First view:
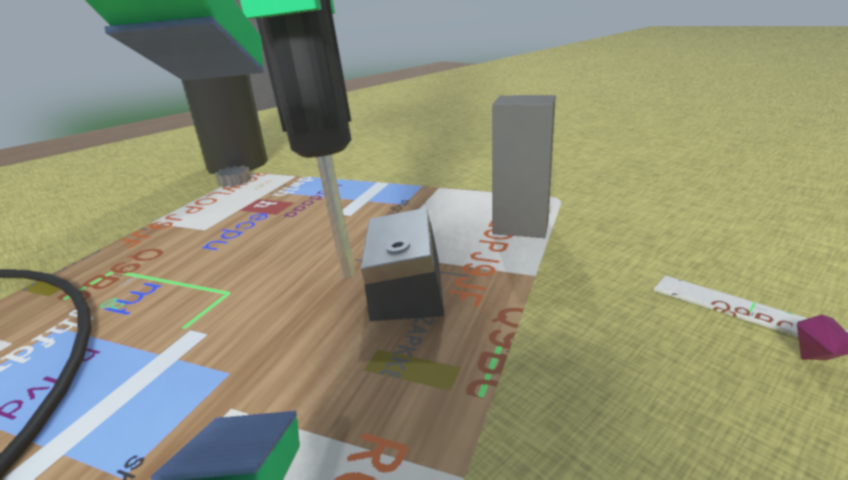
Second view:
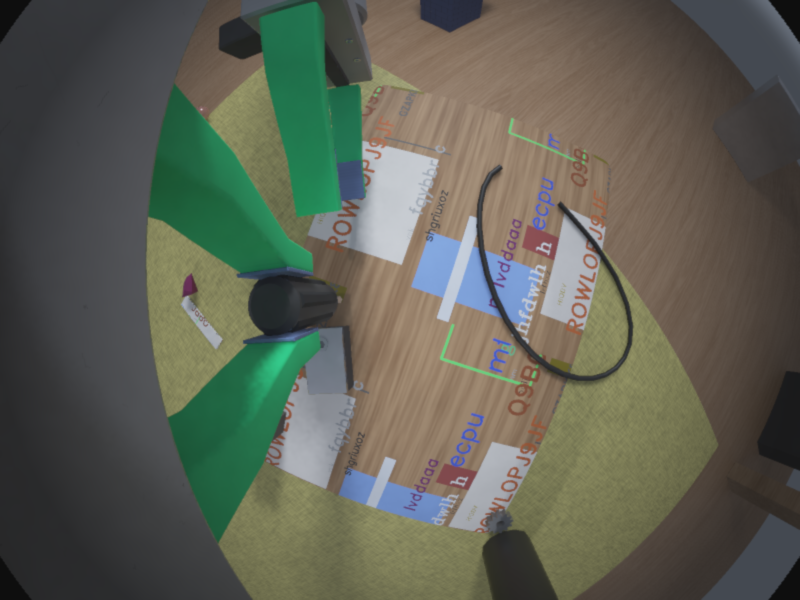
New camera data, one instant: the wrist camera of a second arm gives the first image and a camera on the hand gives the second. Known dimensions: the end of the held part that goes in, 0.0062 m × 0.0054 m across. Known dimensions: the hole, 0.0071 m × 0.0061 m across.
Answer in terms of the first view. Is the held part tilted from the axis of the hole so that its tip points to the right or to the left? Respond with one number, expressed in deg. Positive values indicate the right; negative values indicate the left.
-5
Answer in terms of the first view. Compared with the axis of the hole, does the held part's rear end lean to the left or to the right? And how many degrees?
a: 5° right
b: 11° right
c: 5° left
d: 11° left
a
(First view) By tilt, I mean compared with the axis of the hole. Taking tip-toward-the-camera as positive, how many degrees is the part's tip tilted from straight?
3 degrees
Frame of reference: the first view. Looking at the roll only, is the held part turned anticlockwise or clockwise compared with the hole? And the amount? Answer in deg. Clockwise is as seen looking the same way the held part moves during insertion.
Can't tell exactly from this view: probably between 17° clockwise and 16° anticlockwise. I'd look again from closer, or from another side.
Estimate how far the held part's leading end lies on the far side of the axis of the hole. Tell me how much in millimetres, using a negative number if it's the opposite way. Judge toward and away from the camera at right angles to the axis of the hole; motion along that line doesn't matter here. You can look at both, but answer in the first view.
-31.9
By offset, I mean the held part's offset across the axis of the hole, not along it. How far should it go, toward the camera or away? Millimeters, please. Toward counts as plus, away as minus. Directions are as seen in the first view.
-31.9 mm
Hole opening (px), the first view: [397, 244]
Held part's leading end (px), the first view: [348, 275]
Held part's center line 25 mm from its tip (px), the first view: [337, 221]
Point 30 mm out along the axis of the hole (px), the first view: [383, 189]
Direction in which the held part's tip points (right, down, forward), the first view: [0.12, 0.91, 0.39]
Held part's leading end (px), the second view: [338, 299]
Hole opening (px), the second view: [320, 344]
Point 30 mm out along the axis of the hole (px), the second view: [312, 348]
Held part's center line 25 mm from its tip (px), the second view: [331, 300]
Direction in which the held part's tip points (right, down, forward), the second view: [0.00, -0.02, 1.00]
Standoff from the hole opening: 8.2 mm
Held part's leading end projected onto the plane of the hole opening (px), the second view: [340, 300]
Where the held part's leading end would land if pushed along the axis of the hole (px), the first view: [353, 291]
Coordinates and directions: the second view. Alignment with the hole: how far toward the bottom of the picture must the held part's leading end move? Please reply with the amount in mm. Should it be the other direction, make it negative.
37.4
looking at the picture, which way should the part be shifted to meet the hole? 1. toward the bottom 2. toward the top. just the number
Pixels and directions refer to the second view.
1
